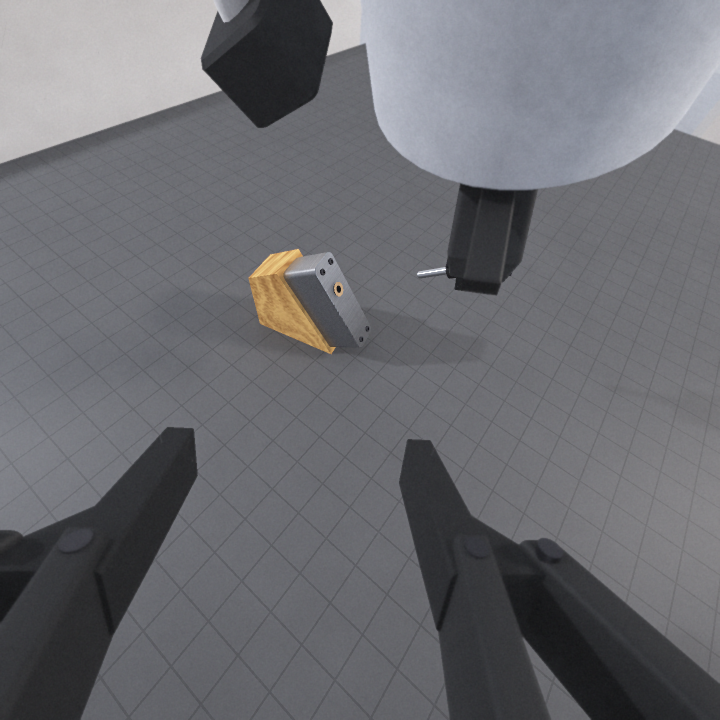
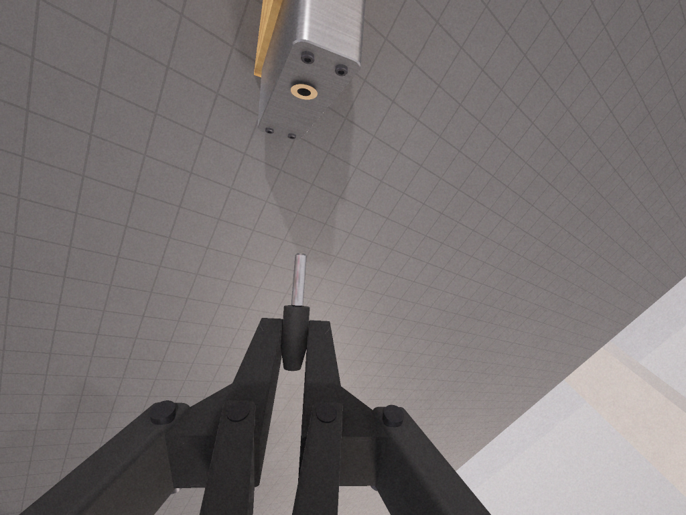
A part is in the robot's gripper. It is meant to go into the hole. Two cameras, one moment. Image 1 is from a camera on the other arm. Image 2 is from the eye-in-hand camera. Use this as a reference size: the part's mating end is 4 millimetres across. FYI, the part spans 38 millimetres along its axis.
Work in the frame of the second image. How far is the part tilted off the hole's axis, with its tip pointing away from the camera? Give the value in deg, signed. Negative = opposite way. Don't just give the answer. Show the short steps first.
If it were straight, the part would be seen about 90° from end-on
It's seen about 86° from end-on
Its tail end leans 90 - 86 = 4° toward the camera, so its tip points away from the camera
Final answer: 4
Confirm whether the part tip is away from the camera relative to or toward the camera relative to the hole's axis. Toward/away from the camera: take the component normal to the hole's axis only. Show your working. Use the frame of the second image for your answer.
The second image: tip at [301, 253], hole at [304, 92]
The first image: tip at [418, 275], hole at [338, 289]
Let g be the gap along the axis, d the offset away from the second image's camera, and s the offset to the right in the second image
s ≈ 3.1 mm
In the second image it looks 48.3 mm out along the axis: 0.88 g + 0.48 d - 0.01 s = 48.3
In the first image it looks -3.4 mm across the axis (down is positive): 0.63 d - 0.78 s = -3.4
Solving: g = 55.8 mm, d = -1.6 mm
Final answer: Toward
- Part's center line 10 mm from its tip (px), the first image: [435, 272]
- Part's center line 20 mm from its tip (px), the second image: [296, 312]
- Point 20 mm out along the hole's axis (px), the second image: [299, 149]
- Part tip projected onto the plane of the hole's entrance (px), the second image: [313, 91]
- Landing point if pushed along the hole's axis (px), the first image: [338, 283]
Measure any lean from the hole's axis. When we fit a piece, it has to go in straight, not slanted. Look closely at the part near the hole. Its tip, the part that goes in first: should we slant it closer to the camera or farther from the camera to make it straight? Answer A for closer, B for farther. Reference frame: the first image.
A
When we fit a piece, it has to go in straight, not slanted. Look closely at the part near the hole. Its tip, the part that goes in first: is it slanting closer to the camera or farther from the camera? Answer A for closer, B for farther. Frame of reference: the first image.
B
